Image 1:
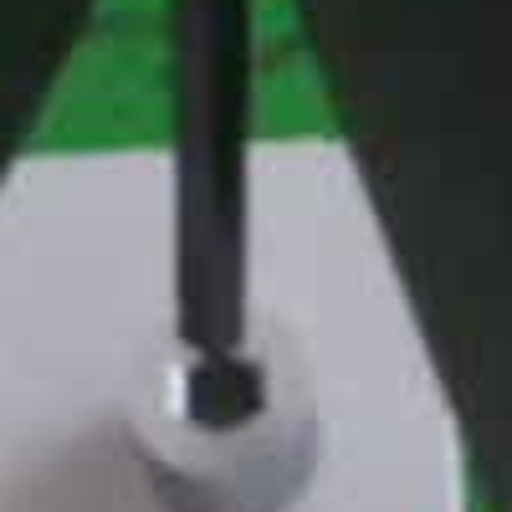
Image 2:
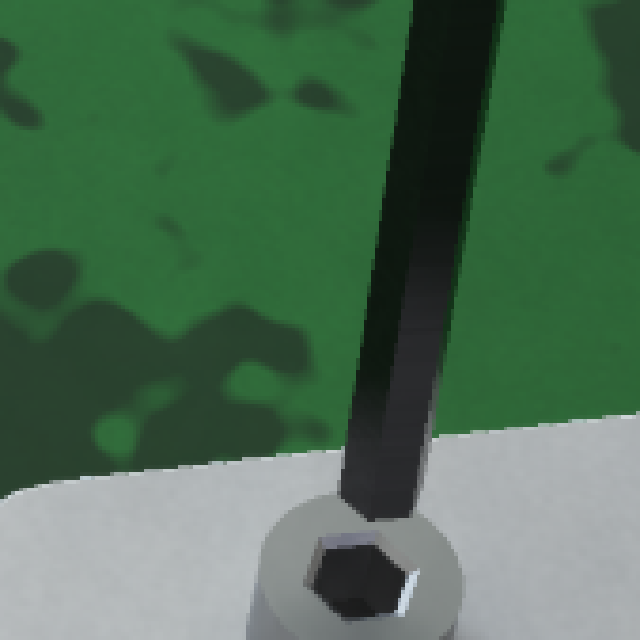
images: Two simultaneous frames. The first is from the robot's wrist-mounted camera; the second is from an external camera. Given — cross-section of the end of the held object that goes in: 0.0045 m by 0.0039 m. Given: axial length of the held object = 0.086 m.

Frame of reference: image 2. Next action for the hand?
Tilt the held object's tail end 2° to the right and 6° nearer to the camera, pivoting on its lower end. Then slide it straight in.
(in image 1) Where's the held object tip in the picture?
[211, 326]
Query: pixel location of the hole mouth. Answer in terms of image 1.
[219, 386]
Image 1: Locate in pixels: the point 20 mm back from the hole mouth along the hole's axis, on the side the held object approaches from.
[178, 185]
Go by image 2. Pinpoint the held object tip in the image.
[379, 495]
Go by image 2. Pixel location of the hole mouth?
[361, 575]
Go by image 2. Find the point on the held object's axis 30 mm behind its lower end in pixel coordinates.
[451, 54]
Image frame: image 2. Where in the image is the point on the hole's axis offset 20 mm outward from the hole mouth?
[413, 335]
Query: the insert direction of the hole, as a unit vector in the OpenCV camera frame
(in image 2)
[-0.03, 0.68, 0.73]
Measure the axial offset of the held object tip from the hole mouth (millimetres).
6.6 mm
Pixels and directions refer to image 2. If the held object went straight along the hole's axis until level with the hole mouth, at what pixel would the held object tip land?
[363, 571]
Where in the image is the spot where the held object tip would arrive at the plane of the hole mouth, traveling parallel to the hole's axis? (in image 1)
[224, 389]
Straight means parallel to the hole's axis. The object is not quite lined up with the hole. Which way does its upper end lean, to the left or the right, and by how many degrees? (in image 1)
To the right, 6°
